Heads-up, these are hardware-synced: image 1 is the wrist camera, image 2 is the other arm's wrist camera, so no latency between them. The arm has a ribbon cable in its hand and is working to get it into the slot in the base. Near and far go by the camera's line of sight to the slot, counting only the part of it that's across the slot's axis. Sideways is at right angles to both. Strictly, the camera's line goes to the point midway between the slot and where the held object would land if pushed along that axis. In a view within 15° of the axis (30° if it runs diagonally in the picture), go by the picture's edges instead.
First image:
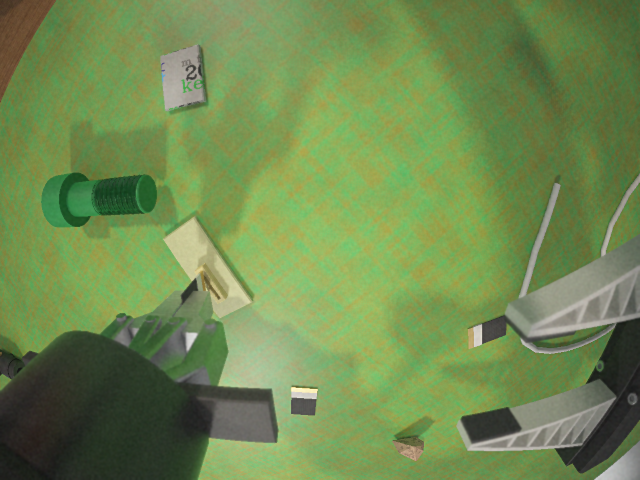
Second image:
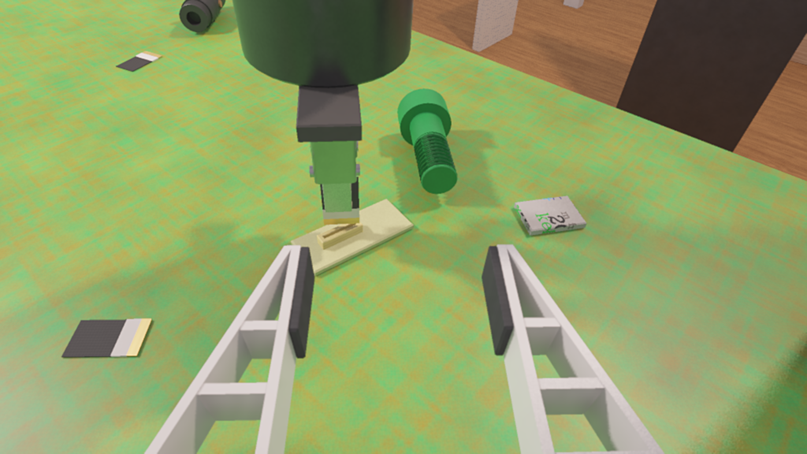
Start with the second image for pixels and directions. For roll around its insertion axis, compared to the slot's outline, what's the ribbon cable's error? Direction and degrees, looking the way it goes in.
Clockwise 28.9°

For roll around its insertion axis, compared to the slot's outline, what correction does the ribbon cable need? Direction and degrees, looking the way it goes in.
Counterclockwise 28.9°

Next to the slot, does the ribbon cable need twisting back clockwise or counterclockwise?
counterclockwise

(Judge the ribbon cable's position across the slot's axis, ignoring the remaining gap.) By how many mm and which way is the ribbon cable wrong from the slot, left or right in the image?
1 mm right

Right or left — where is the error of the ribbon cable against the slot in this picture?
Right

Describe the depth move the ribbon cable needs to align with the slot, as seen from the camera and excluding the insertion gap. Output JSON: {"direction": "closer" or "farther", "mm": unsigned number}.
{"direction": "closer", "mm": 2}

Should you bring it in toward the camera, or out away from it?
In toward the camera

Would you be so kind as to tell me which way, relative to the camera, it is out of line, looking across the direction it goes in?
Away from the camera
